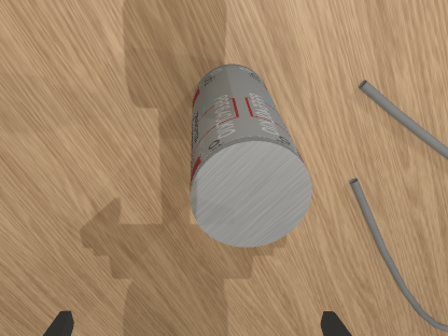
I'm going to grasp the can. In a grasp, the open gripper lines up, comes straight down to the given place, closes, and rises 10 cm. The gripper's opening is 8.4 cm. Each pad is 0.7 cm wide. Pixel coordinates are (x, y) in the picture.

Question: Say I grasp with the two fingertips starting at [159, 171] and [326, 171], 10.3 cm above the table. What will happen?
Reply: It's held firmly, and lifts cleanly.
